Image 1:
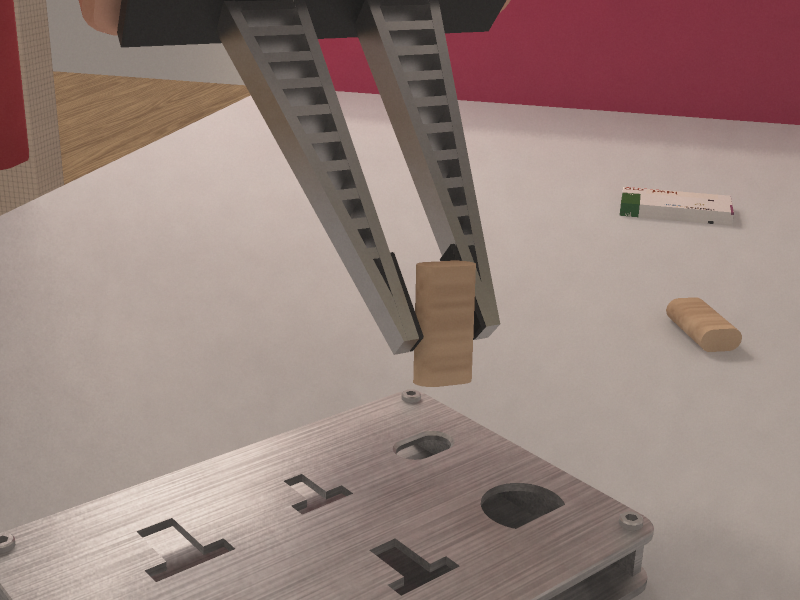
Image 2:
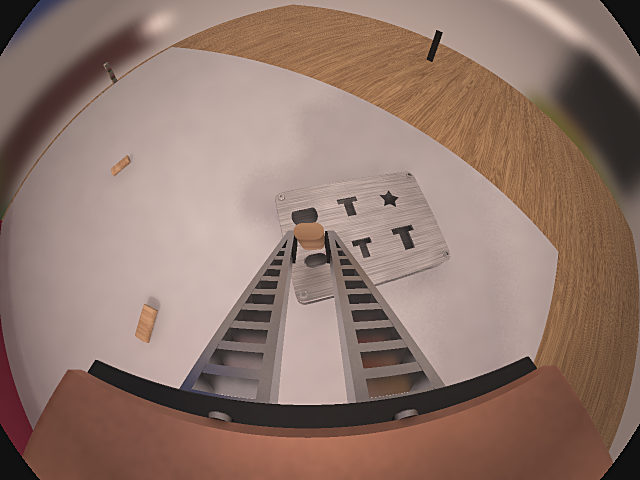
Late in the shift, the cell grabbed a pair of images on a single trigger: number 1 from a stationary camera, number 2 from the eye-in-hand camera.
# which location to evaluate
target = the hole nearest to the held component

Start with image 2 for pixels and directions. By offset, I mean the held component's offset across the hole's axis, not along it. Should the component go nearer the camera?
Yes
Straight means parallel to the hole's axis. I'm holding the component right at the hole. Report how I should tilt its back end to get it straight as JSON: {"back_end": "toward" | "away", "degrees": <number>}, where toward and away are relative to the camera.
{"back_end": "away", "degrees": 10}
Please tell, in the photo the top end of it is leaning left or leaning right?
left
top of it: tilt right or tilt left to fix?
right
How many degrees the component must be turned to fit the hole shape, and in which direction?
14° counterclockwise
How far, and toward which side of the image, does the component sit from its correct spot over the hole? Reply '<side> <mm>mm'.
left 2.5mm
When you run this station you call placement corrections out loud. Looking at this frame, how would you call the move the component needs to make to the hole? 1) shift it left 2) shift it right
2
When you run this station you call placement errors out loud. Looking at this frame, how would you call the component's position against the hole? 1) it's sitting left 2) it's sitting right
1
